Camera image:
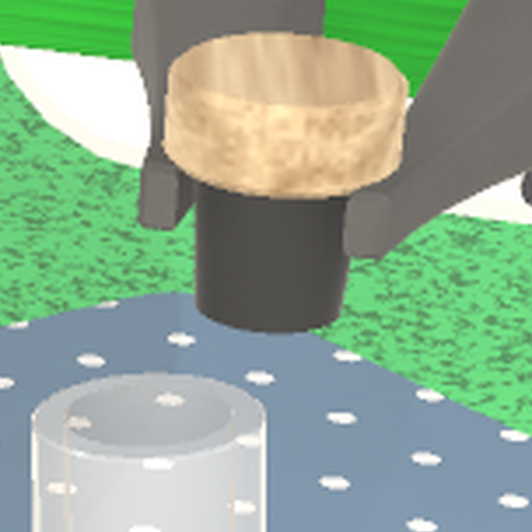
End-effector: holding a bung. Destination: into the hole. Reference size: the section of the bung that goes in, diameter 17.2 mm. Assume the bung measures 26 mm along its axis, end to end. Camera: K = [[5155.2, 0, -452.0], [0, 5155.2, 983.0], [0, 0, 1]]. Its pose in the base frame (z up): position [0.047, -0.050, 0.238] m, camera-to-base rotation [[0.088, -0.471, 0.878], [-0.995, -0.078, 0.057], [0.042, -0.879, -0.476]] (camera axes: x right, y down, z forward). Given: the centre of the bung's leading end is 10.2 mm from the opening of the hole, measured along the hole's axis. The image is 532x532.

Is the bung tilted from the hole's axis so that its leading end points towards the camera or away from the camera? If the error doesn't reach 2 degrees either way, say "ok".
ok
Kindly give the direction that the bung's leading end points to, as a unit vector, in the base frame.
[0.02, -0.02, -1.00]
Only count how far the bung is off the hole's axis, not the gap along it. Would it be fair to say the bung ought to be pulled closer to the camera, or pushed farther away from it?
pulled
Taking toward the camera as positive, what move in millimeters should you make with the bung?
4 mm
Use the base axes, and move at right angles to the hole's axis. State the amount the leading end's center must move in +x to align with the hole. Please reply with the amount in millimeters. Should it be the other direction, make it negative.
-4
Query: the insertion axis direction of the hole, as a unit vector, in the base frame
[0.00, -0.11, -0.99]
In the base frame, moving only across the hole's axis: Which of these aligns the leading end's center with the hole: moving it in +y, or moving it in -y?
+y
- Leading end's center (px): (268, 305)
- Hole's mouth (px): (147, 414)
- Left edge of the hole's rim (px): (63, 417)
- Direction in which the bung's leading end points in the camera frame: [-0.01, 0.87, 0.49]
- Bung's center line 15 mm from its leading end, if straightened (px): (267, 167)
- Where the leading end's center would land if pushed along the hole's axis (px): (268, 397)
